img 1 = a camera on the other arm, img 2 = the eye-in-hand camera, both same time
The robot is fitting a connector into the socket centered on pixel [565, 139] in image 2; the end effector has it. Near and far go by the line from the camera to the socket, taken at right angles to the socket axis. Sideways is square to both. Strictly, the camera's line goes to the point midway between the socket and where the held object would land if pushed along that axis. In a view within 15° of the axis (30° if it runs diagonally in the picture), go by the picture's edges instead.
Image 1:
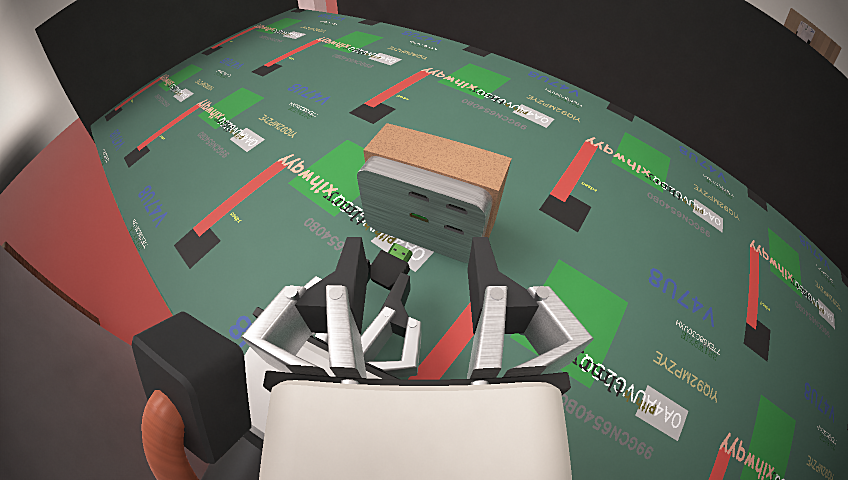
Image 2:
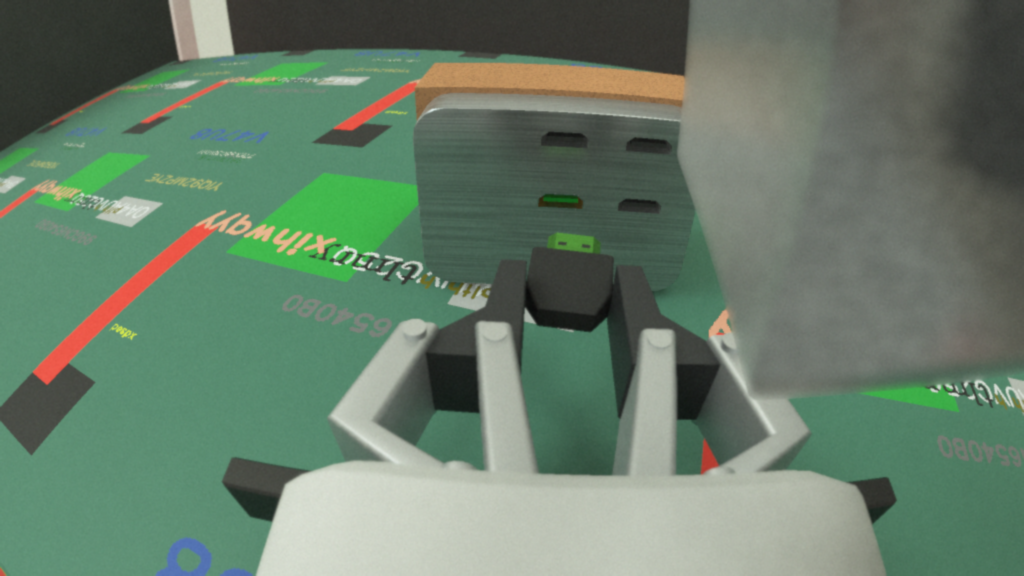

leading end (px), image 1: (403, 247)
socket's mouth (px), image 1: (418, 196)
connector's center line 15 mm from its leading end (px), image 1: (390, 267)
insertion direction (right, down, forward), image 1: [0.40, -0.74, 0.54]
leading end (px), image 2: (574, 240)
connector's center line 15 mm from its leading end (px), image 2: (570, 280)
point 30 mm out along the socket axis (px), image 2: (569, 184)
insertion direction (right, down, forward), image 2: [0.06, -0.62, 0.78]
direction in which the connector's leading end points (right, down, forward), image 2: [0.16, -0.73, 0.66]
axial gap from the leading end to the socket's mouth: 30.3 mm
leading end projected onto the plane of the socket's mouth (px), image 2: (570, 188)
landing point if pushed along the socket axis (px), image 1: (422, 214)

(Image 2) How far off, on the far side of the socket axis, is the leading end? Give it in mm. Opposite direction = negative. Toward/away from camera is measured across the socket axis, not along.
16.7

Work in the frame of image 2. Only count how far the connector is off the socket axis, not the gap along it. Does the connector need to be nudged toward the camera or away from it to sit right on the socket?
Toward it

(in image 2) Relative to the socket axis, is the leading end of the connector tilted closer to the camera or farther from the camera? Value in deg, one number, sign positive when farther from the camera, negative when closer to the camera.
-8

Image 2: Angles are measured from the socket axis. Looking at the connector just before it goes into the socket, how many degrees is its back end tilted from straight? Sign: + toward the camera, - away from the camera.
-8°

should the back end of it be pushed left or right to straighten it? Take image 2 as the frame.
right

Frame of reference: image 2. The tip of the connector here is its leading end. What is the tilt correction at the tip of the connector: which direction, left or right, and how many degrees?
Left, 7°
